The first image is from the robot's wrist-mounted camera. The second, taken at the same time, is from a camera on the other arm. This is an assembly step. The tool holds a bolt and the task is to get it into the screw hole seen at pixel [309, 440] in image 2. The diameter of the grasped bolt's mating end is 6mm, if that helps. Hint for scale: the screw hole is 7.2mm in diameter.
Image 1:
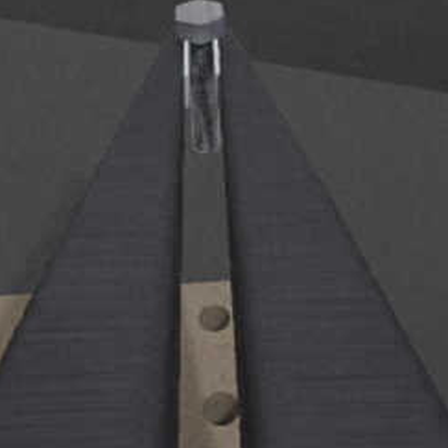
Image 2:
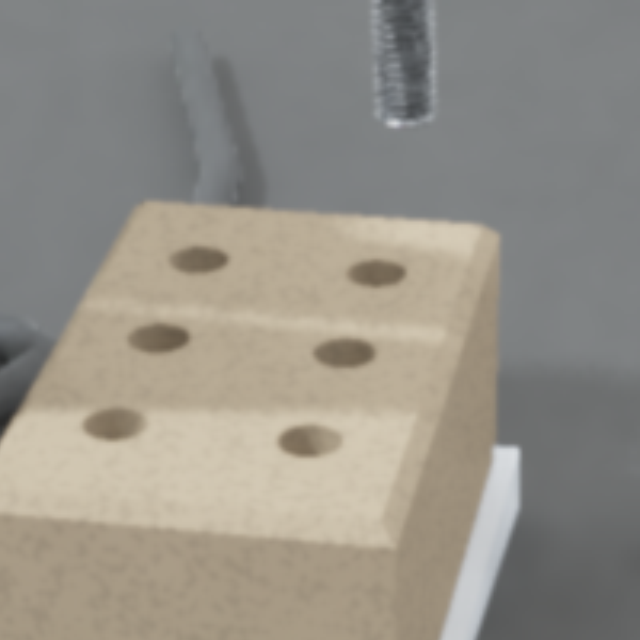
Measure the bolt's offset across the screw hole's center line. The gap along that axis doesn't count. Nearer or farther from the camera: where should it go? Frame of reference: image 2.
farther
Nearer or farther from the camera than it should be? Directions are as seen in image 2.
nearer
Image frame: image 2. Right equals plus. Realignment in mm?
-10 mm
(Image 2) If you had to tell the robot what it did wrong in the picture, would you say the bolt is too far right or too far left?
I'd say it's too far right.
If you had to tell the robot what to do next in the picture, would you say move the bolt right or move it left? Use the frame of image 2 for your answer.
I'd say move it left.
